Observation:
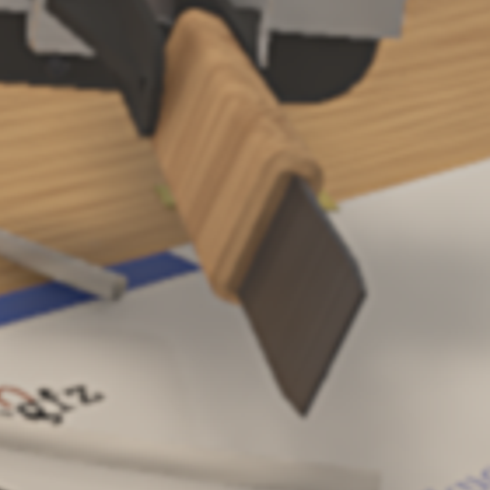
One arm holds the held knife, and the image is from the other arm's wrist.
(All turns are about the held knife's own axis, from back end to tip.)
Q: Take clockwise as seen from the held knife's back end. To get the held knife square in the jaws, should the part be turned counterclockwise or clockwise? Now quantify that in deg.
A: clockwise, 18 degrees
